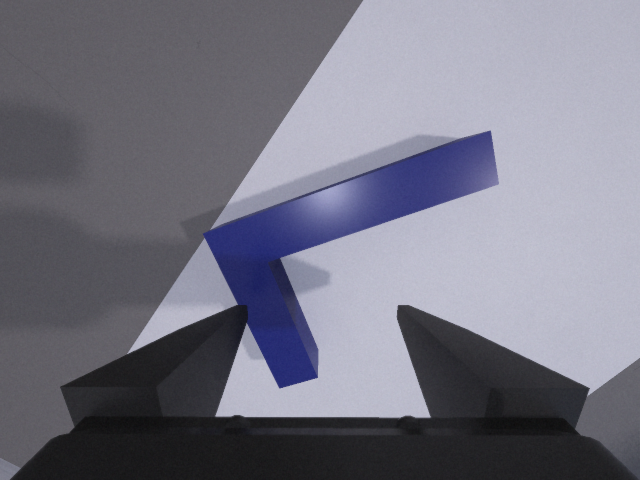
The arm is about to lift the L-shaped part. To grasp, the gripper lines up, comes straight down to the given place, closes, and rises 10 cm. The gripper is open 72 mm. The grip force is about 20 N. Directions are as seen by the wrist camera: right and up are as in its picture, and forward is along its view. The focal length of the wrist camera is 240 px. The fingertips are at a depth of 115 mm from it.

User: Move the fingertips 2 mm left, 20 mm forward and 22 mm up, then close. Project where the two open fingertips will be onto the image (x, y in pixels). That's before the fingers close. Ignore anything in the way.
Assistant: (254, 261) and (381, 261)

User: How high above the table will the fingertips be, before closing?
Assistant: 11 mm

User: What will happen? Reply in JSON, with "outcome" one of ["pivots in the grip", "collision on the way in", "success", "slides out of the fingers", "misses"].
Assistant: {"outcome": "collision on the way in"}
